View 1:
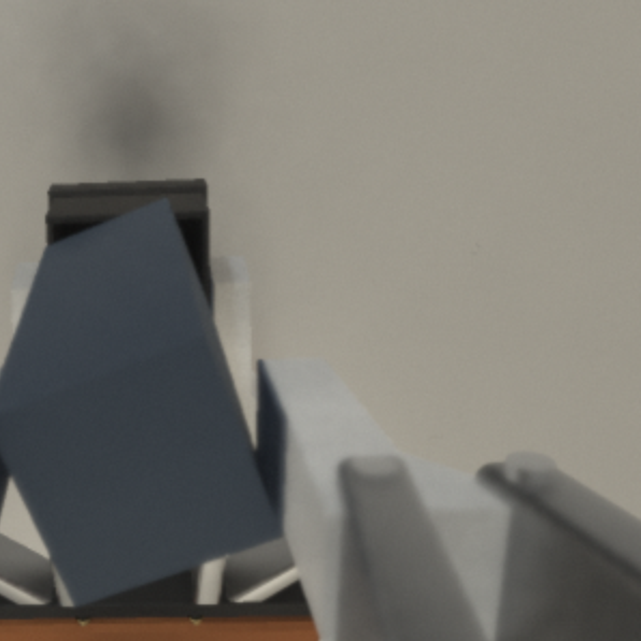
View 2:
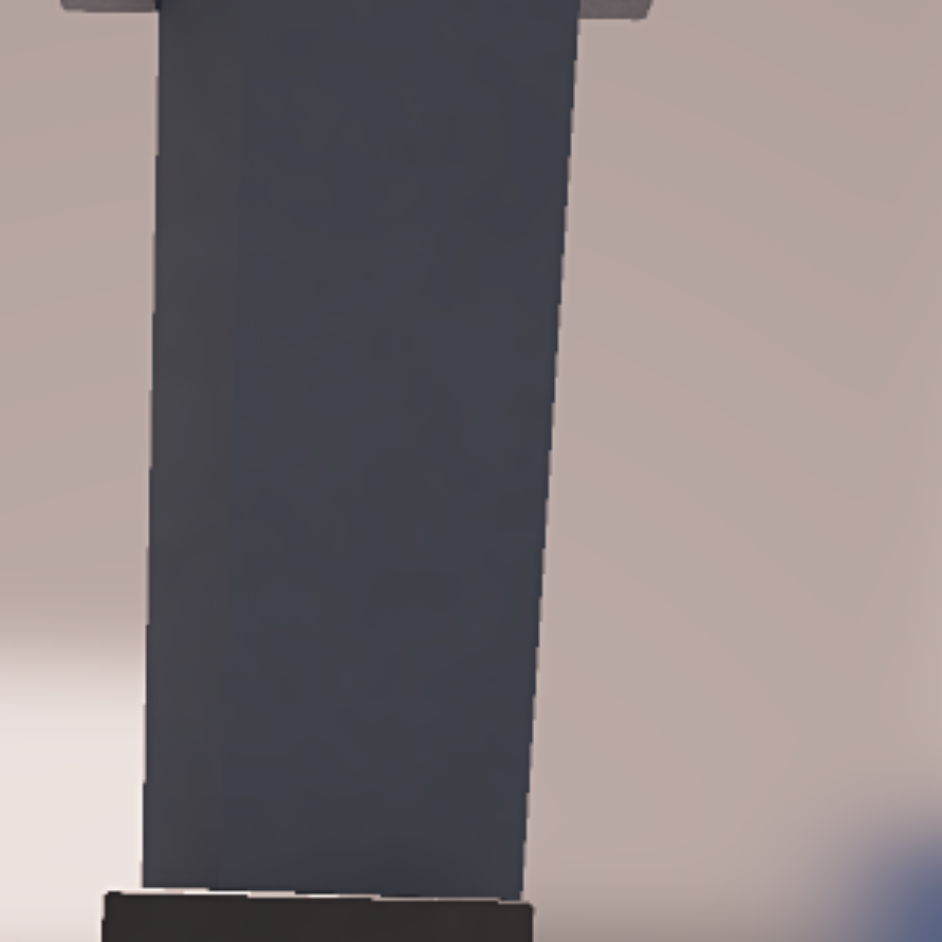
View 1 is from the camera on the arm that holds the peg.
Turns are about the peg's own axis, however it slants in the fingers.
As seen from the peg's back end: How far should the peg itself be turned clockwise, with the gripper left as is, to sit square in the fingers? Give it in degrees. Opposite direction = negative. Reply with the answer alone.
20

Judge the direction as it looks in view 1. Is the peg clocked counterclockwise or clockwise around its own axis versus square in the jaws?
counterclockwise

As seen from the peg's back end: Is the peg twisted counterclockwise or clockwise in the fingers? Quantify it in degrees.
counterclockwise, 20 deg
